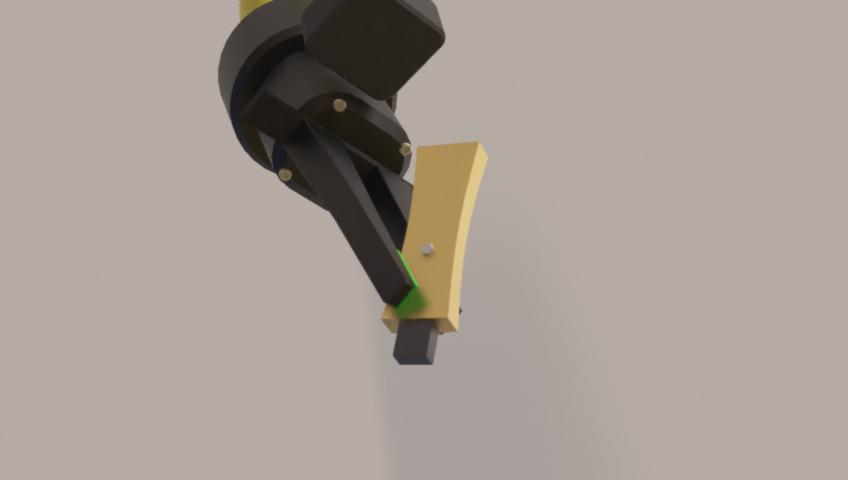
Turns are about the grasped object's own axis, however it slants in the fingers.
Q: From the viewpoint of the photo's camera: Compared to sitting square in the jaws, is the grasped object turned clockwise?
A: yes
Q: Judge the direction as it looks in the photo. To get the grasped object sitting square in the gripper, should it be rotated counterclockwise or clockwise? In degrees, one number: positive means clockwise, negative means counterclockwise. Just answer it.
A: -27.2
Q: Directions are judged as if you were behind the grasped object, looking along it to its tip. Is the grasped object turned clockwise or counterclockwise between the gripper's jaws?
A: counterclockwise
